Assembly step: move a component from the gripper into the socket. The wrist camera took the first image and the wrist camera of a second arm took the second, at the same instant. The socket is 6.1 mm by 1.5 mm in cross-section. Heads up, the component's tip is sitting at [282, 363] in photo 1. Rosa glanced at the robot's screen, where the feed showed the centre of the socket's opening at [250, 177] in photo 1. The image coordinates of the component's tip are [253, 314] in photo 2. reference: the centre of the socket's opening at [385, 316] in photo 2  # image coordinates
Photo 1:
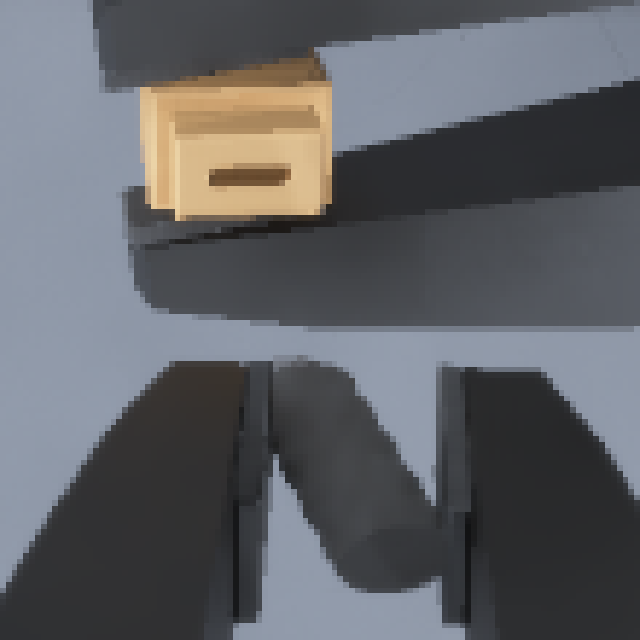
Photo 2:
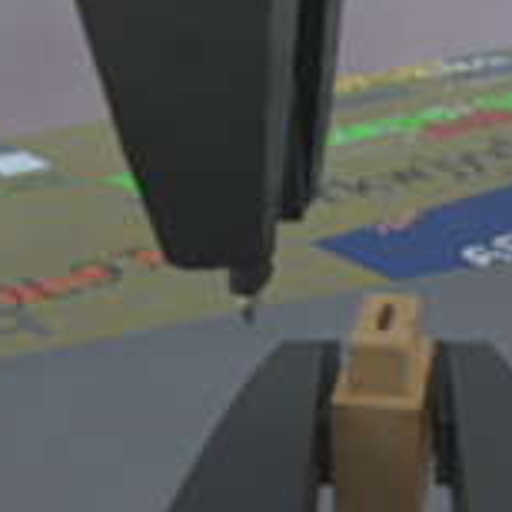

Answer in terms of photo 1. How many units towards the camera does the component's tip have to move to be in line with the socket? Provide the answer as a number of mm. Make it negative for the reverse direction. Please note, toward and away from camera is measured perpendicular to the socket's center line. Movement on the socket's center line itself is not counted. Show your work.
Photo 1: tip at [282, 363], socket at [250, 177]
Photo 2: tip at [253, 314], socket at [385, 316]
Let g be the gap along the axis, d the offset away from photo 1's camera, and s the offset to the right in photo 1
s ≈ -1.4 mm
In photo 1 it looks 13.6 mm out along the axis: 0.35 g + 0.93 d + 0.01 s = 13.6
In photo 2 it looks 0.2 mm out along the axis: 0.87 g - 0.06 d - 0.48 s = 0.2
Solving: g = 0.5 mm, d = 14.5 mm
So: 14.5

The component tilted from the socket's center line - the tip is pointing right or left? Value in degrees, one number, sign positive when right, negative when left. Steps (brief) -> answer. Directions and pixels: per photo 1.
Tip at [282, 363]
20 mm back along its center line: [360, 495]
If it were straight, that would be at [320, 501]
The difference has a component of 40.6 px right
At about 15.72 px/mm, that's 40.6 / 15.72 = 2.6 mm
Its rear end leans asin(2.6 / 20) = 7° that way, so its tip points left
So: -7

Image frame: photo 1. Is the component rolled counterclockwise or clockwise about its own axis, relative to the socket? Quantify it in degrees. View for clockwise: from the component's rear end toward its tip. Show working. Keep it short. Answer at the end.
Across its tip, its midline runs from [258, 366] to [307, 360]
Matched to the socket, that would run from [258, 366] to [307, 360]
So it's rolled about 0°
So: 0°

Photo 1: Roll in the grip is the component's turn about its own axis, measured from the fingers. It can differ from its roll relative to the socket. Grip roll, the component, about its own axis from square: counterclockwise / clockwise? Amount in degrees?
1° counterclockwise

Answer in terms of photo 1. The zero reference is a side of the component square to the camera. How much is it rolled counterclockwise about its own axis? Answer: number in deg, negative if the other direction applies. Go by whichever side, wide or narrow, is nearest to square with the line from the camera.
-29
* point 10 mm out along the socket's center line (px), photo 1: [265, 228]
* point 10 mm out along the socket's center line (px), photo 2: [385, 232]
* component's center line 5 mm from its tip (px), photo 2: [250, 275]
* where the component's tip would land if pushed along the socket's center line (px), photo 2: [253, 317]
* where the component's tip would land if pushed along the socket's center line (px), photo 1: [282, 361]
